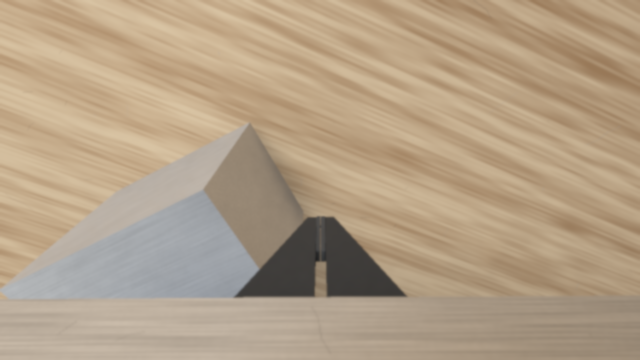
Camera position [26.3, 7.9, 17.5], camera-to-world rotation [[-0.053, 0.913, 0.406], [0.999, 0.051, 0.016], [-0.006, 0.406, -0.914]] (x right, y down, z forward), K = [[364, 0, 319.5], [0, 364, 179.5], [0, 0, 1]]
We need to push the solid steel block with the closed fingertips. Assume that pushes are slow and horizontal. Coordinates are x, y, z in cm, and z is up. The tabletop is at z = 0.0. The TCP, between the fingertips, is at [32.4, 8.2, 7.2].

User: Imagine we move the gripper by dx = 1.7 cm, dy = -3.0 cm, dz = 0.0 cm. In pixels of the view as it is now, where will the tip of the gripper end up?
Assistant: [230, 259]

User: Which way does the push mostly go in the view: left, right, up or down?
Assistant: left

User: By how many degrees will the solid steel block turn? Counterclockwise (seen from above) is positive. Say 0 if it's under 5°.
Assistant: 0
